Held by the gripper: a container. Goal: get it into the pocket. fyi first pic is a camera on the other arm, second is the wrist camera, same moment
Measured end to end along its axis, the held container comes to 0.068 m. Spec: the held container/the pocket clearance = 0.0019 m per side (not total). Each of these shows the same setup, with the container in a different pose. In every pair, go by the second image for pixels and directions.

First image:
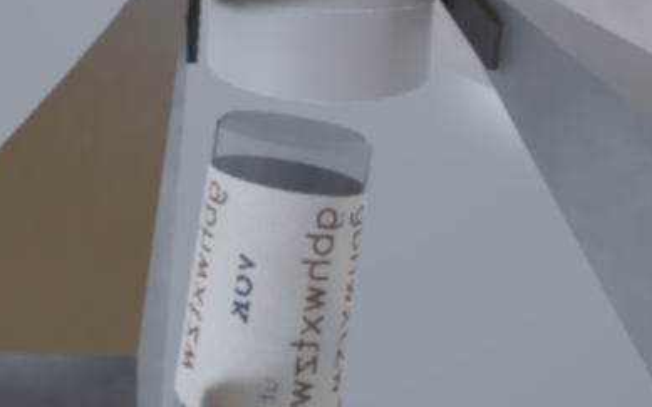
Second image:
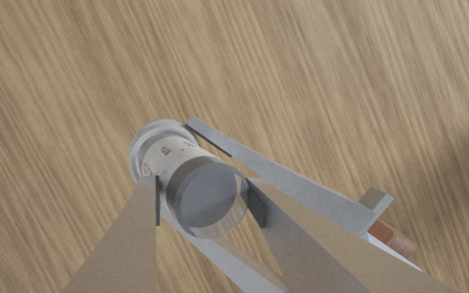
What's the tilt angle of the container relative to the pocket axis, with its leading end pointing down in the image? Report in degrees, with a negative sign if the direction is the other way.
-1
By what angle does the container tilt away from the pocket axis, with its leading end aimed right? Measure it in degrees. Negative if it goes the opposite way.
-15
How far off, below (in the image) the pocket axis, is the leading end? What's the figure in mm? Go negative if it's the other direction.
-4
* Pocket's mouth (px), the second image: (165, 163)

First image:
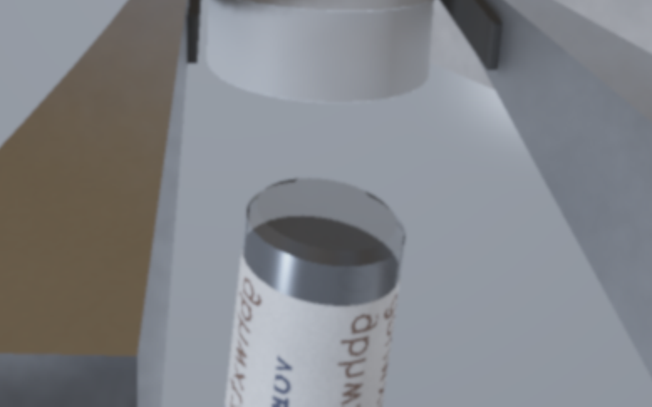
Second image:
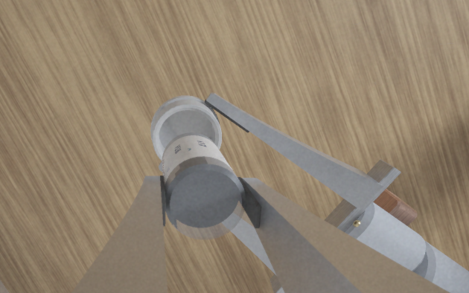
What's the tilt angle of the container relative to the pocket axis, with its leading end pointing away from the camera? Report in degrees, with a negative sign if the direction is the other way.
+4
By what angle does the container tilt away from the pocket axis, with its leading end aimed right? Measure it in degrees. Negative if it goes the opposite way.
-1
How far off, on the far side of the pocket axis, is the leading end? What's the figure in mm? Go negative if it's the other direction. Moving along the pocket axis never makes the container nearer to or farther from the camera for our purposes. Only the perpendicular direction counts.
+4
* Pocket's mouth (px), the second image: (187, 138)
